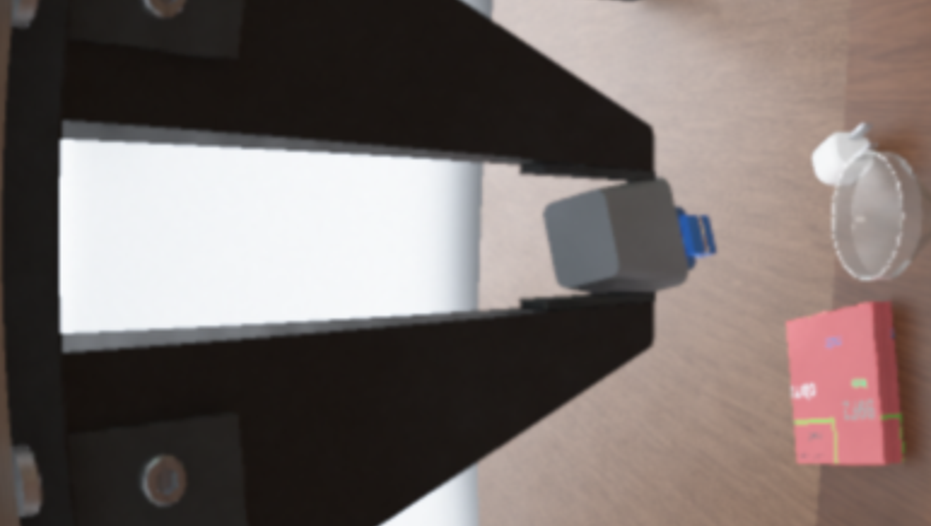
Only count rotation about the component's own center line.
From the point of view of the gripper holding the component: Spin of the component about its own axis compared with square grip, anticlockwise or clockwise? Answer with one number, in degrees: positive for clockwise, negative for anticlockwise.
-14
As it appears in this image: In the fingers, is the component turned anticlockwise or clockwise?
Anticlockwise
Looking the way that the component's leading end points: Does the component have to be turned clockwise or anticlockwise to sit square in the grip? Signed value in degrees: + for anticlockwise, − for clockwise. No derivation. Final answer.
-14
